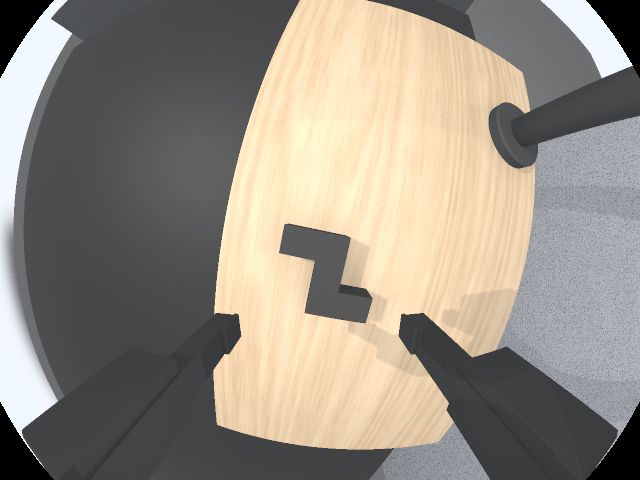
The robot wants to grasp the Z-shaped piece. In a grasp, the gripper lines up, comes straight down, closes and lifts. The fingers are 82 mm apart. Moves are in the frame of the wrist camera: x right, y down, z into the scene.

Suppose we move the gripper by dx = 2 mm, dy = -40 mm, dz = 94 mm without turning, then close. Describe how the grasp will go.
It's held firmly, and lifts cleanly.

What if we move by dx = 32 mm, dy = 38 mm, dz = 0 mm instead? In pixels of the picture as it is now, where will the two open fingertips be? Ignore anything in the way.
(303, 388) and (440, 375)

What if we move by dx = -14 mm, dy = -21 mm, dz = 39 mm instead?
(238, 272) and (360, 274)

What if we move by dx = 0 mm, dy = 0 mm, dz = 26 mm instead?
(254, 310) and (385, 310)

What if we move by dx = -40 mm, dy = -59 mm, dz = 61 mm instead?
(217, 220) and (320, 219)
